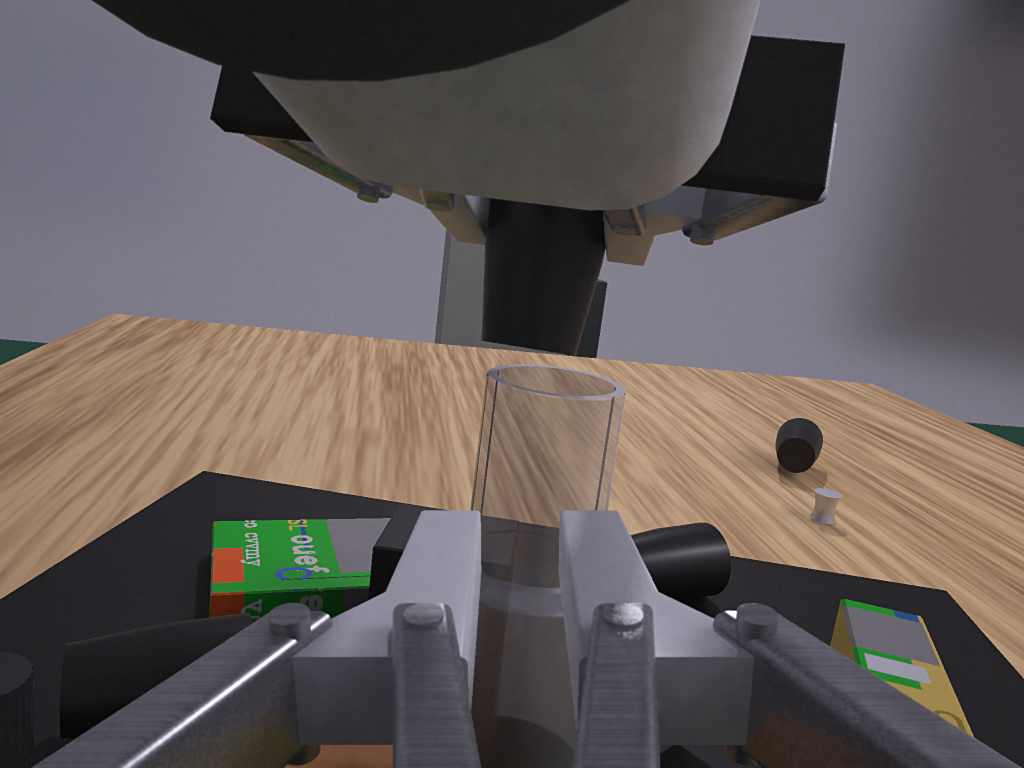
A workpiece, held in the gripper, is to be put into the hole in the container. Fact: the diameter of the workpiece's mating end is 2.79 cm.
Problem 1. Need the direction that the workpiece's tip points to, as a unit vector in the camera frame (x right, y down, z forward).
[-0.16, 0.99, 0.04]

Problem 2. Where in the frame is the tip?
(528, 348)

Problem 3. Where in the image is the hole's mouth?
(556, 380)

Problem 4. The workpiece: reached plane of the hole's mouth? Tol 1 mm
no

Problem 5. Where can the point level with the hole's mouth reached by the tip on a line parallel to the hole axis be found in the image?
(524, 376)

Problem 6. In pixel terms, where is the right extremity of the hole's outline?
(615, 387)

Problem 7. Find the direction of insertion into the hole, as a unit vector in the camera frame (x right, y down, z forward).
[-0.12, 0.97, 0.22]

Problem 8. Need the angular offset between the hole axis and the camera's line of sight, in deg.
78 degrees

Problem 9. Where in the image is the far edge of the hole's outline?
(556, 368)

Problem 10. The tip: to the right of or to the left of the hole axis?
left

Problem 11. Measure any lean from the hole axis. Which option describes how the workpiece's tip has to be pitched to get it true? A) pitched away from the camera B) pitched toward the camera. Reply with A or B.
A

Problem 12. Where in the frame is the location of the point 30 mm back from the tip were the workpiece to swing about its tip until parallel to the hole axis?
(544, 219)
